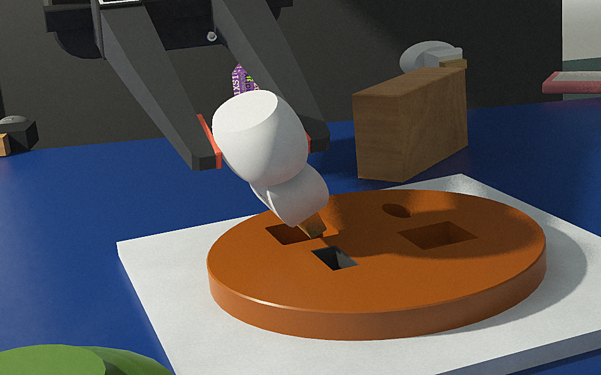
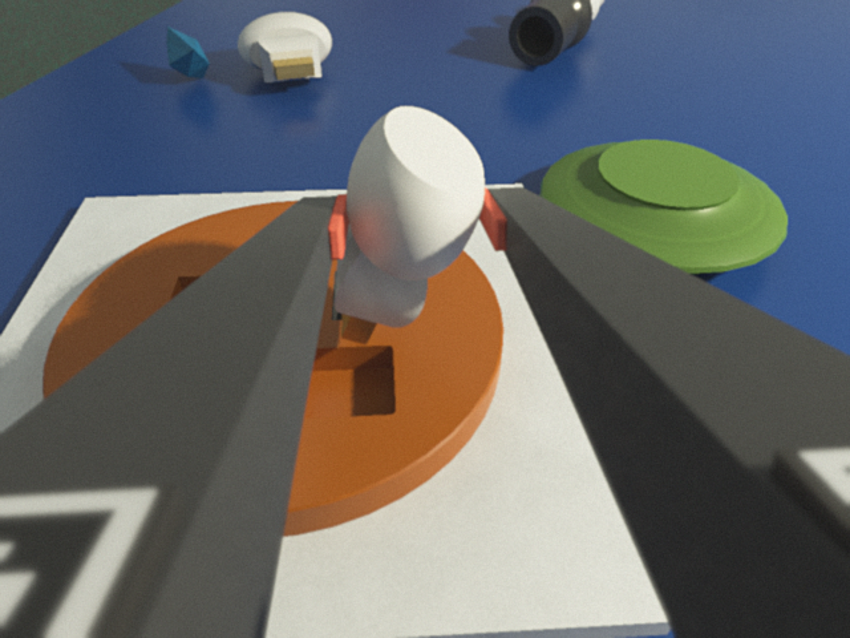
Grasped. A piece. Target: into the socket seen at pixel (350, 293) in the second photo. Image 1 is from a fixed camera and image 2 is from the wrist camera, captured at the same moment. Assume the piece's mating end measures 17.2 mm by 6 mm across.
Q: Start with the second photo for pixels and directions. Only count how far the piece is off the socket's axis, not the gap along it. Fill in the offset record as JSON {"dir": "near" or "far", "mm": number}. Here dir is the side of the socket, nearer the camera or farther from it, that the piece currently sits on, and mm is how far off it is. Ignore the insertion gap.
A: {"dir": "near", "mm": 16.1}

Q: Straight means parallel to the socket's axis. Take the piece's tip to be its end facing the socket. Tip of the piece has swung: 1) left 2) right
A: 1

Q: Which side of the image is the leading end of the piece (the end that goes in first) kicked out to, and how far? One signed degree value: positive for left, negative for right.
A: 23°

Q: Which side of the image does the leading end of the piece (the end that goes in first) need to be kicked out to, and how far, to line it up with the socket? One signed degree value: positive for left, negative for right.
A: -23°
